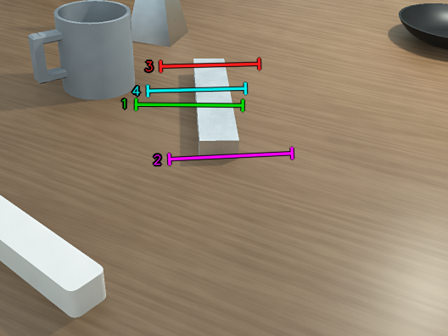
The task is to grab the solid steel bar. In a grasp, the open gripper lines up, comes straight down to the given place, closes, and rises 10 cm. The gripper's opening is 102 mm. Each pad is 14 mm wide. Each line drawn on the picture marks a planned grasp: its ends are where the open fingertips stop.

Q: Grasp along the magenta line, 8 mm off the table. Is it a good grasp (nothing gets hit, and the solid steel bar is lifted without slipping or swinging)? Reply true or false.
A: false
